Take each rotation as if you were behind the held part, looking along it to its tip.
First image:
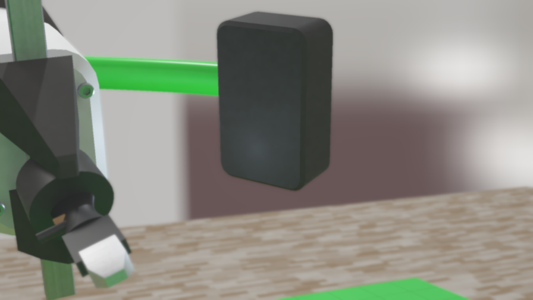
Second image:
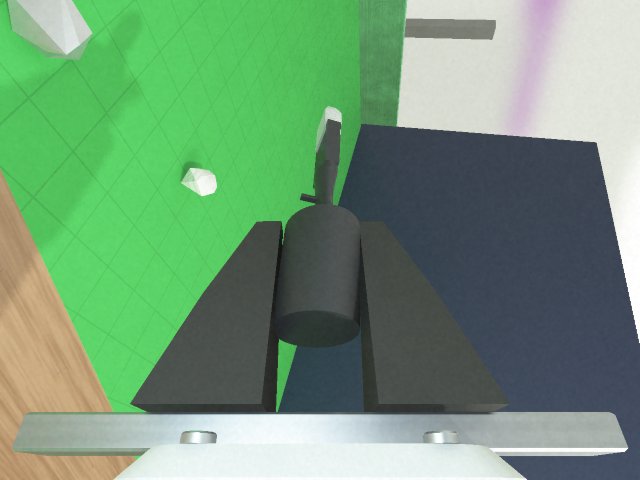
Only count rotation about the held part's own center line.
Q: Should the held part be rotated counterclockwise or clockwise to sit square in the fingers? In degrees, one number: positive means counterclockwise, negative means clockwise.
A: 16
